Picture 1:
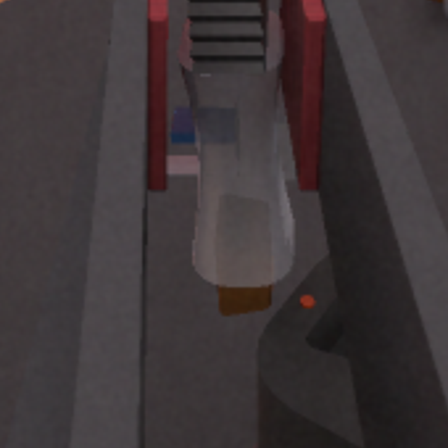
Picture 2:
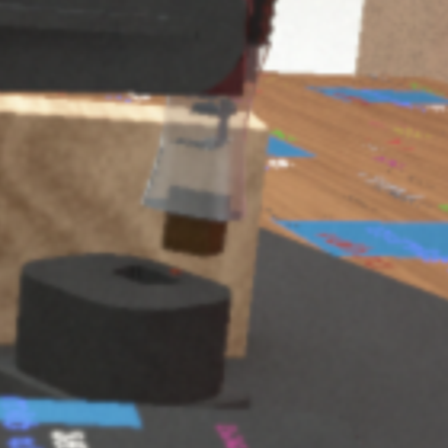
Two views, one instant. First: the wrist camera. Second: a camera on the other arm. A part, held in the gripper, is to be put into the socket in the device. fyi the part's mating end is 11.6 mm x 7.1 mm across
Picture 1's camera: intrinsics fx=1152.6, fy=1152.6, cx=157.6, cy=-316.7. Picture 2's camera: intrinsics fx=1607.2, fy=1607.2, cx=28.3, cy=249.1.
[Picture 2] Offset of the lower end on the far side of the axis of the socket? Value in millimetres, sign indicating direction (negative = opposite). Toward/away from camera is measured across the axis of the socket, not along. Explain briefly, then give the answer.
Picture 2: lower end at (188, 250), socket at (144, 275)
Picture 1: lower end at (246, 287), socket at (352, 325)
Let g be the gap along the axis, d the offset away from picture 2's camera, and s the offset to the right in picture 2
s ≈ 7.1 mm
In picture 2 it looks 5.2 mm out along the axis: 0.97 g + 0.24 d = 5.2
In picture 1 it looks -14.7 mm across the axis (right is positive): -0.95 d - 0.32 s = -14.7
Solving: g = 2.1 mm, d = 13.1 mm
=> 13.1
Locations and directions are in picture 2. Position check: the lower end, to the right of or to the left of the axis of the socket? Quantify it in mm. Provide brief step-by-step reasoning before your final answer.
Lower end at (188, 250), socket at (144, 275)
Gap along the axis ≈ 2.1 mm
Pushed straight in, it lands at (187, 262)
Its miss has a component of 40.6 px to the right
Scale that way ≈ 5.72 px/mm
Offset = 40.6 / 5.72 = 7.1 mm
=> Right, 7.1 mm
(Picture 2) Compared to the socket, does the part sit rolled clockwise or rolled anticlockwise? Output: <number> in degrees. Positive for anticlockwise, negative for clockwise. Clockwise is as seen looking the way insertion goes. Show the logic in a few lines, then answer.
Across its lower end, its midline runs from (159, 245) to (217, 256)
Matched to the socket, that would run from (167, 243) to (209, 258)
So it's rolled about 30° anticlockwise
=> 30
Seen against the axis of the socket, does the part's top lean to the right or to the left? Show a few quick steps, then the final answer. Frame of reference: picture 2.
Lower end at (188, 250)
20 mm back along its center line: (203, 140)
If it were straight, that would be at (199, 140)
The difference has a component of 4.0 px to the right
At about 5.7 px/mm, that's 4.0 / 5.7 = 0.7 mm
Its top leans asin(0.7 / 20) = 2° that way, so its lower end points to the left
=> Right
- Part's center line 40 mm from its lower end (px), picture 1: (231, 24)
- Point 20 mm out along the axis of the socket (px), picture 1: (353, 197)
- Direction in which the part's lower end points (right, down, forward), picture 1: [0.07, 0.98, 0.20]
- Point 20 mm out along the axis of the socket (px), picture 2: (155, 161)
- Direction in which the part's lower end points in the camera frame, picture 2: [-0.11, 0.97, 0.21]
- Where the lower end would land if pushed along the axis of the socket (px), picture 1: (247, 300)
